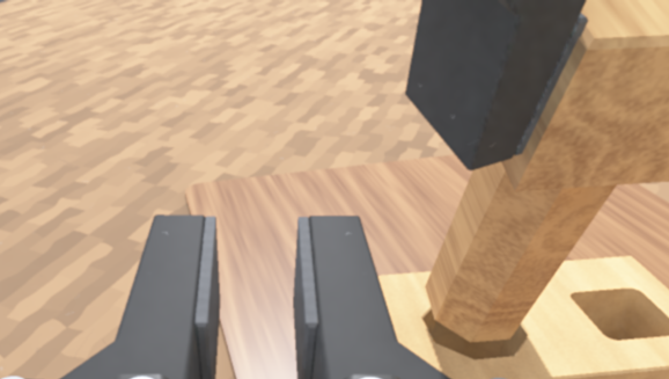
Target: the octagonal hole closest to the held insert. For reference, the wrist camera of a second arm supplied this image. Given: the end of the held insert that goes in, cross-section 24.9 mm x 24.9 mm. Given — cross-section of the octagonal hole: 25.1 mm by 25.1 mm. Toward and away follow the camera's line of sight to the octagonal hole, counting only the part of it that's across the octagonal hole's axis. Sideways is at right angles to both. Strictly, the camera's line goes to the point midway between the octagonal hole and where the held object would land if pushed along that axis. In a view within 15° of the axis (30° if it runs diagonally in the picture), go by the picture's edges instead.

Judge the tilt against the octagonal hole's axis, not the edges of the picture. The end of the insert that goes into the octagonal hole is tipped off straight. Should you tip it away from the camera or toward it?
toward
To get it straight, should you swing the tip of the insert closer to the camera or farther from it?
closer
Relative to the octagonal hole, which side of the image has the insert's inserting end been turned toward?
Left
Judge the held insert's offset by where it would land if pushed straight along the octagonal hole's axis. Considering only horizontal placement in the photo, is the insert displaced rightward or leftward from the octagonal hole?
It's displaced leftward.
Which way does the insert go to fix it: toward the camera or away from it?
Toward the camera, 2 mm.
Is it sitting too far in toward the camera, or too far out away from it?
Too far out away from it
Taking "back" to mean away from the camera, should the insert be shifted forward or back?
forward
